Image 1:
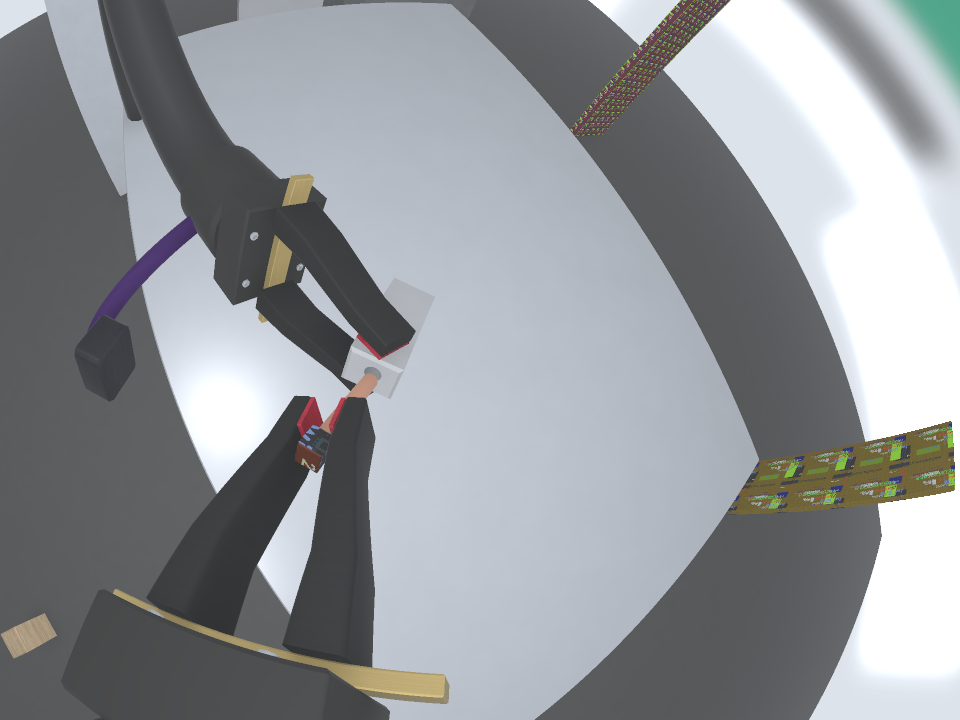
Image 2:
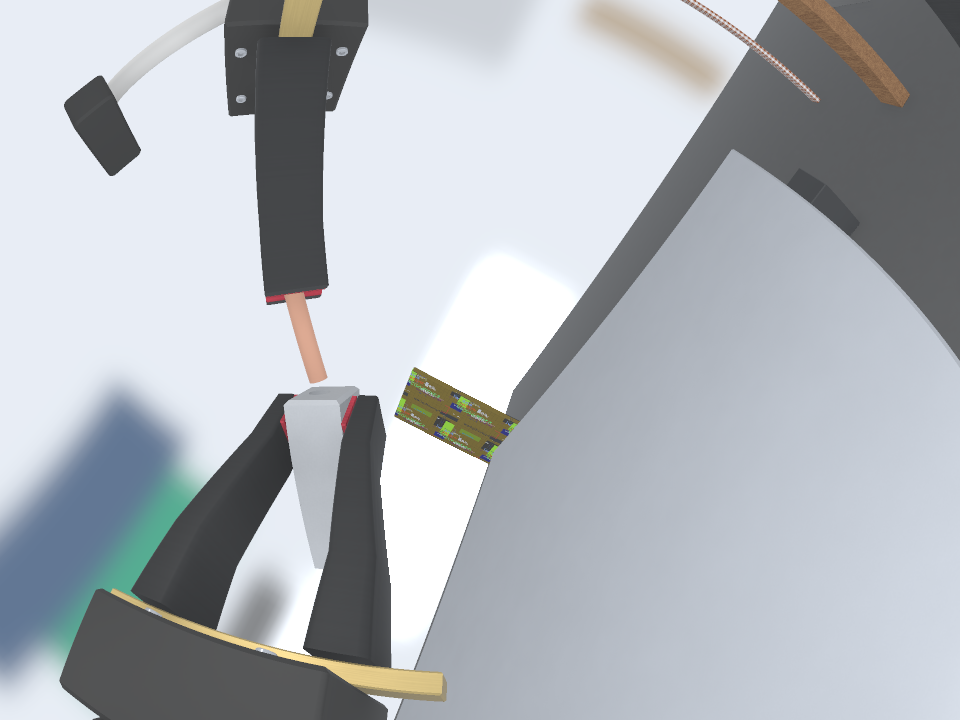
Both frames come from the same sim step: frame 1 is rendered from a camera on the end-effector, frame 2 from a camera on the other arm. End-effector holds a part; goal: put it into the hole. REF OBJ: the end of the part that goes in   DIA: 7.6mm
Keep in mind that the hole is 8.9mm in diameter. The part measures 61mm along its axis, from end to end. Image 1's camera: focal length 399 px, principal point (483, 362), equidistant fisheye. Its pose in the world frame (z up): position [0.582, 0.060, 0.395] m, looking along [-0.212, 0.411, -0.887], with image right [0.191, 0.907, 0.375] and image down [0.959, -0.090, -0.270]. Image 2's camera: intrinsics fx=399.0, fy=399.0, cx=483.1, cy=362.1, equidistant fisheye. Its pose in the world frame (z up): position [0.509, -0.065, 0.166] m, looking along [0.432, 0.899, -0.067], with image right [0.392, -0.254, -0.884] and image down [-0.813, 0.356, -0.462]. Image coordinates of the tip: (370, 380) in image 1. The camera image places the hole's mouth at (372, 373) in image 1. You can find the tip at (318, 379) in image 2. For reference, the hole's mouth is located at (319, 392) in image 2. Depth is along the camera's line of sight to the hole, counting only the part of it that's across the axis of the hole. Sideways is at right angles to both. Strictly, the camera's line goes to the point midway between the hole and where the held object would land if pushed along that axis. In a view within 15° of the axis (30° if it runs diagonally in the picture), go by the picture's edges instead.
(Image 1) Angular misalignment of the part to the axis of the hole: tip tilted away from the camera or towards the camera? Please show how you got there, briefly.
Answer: If it were straight, the part would be seen about 46° from end-on
It's seen about 37° from end-on
Its back end leans 46 - 37 = 9° towards the camera, so its tip points away from the camera
=> away

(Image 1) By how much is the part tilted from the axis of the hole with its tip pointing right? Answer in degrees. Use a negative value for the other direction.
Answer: 8
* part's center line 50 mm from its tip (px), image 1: (320, 441)
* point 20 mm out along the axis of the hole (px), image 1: (359, 402)
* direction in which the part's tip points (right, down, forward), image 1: [0.15, -0.42, 0.90]
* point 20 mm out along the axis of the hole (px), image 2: (315, 341)
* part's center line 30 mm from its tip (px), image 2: (297, 305)
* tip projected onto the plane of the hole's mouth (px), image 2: (319, 392)
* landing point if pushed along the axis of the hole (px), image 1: (373, 374)
